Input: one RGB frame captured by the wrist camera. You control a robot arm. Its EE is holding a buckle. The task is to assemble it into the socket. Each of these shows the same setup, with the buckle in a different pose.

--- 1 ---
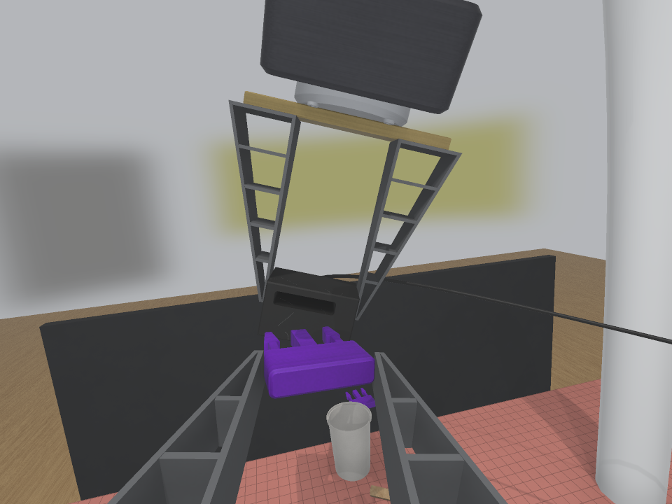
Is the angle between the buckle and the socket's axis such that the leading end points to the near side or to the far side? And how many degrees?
10° to the far side

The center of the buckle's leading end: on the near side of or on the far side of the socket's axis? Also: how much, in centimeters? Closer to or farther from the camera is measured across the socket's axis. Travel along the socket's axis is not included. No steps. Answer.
0.3 cm to the far side
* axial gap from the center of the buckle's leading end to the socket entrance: 3.2 cm

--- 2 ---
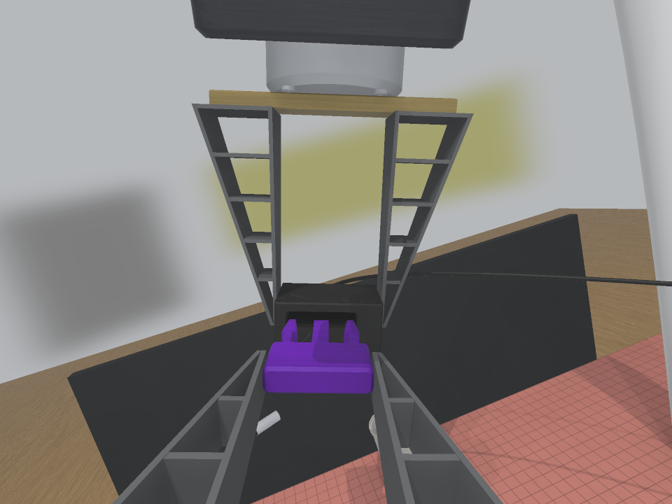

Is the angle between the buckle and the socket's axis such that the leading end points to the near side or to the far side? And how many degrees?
0°

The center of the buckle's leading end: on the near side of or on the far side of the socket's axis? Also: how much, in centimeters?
0.0 cm
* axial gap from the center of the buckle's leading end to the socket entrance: 0.7 cm

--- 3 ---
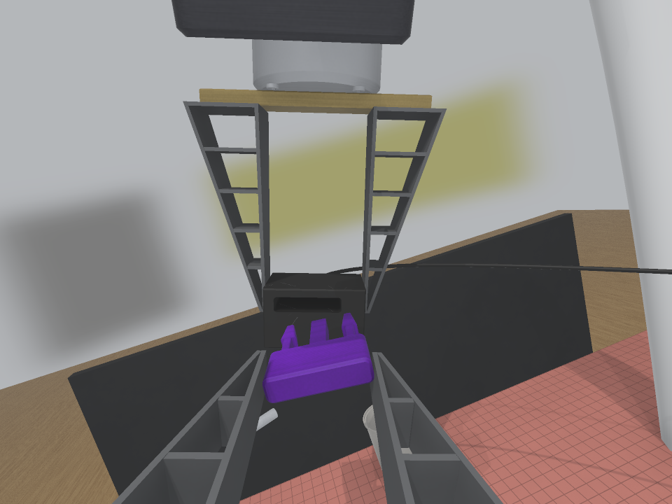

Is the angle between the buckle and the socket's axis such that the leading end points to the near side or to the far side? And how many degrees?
1° to the near side

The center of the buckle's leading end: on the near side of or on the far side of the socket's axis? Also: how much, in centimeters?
0.2 cm to the far side
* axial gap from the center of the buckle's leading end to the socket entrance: 1.6 cm

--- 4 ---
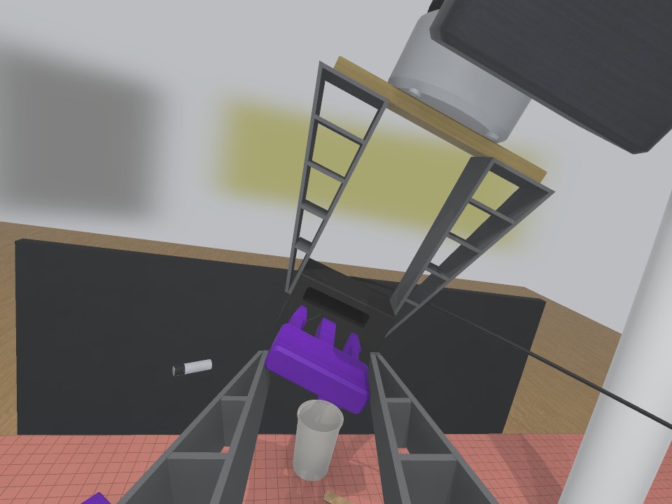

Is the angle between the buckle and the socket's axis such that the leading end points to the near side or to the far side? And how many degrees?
2° to the far side

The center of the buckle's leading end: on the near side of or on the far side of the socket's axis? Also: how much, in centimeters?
0.3 cm to the far side
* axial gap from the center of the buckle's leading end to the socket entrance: 1.2 cm

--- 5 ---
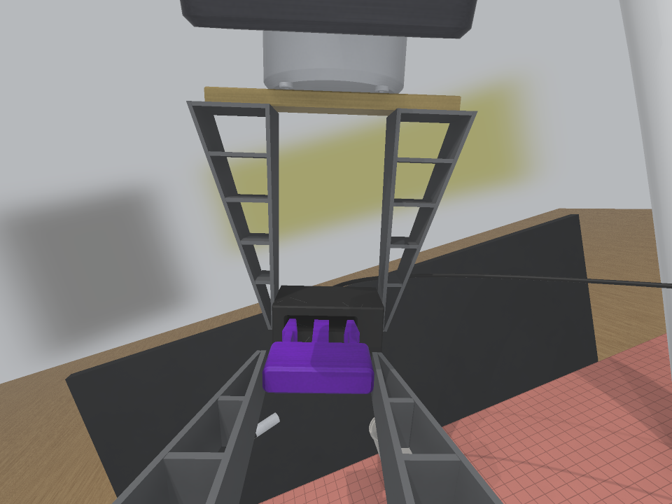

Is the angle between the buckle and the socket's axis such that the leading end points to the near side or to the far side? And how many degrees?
0°

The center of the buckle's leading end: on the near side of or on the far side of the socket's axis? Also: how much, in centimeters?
0.0 cm
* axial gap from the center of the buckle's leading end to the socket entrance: 0.3 cm

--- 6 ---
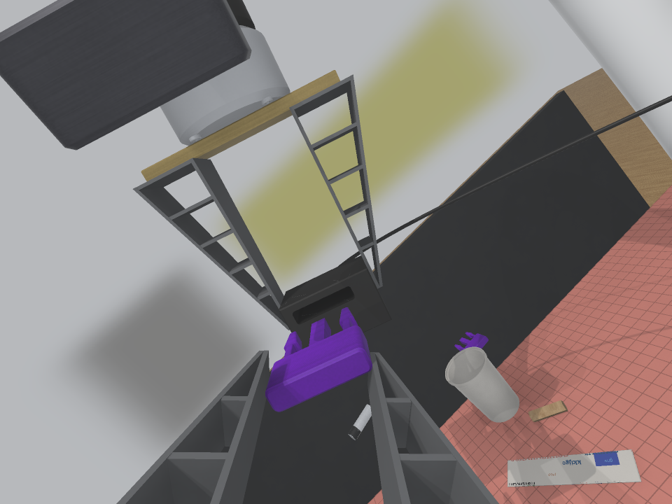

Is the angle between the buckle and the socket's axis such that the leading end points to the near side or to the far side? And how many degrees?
0°

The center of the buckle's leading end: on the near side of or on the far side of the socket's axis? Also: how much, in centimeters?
0.0 cm
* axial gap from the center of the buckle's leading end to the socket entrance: 2.3 cm

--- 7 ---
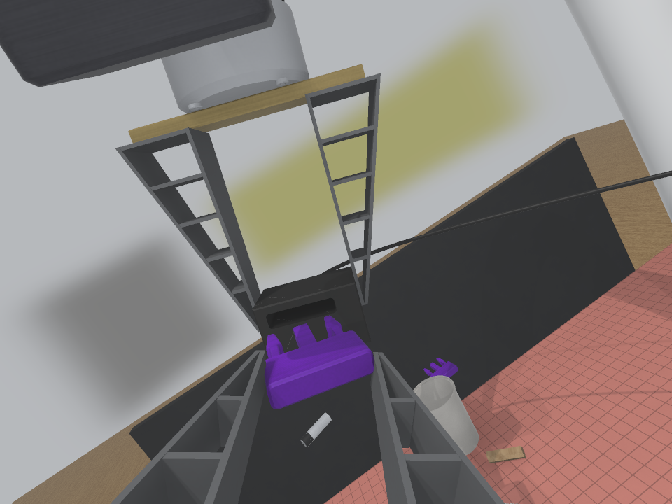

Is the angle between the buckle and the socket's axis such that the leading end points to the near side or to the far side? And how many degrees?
6° to the far side

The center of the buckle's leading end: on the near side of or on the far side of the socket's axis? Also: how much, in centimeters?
0.3 cm to the far side
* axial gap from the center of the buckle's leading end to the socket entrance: 1.1 cm

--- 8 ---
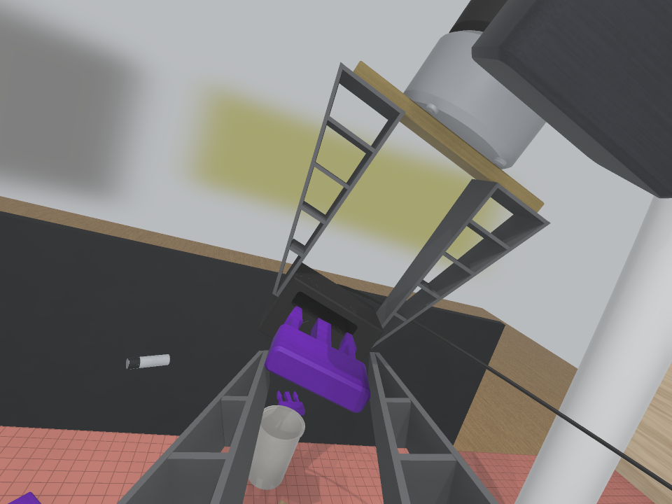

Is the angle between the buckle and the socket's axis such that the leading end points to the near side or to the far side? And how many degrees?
2° to the far side

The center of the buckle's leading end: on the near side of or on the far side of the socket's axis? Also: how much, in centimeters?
0.2 cm to the far side
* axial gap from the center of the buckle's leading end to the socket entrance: 0.7 cm
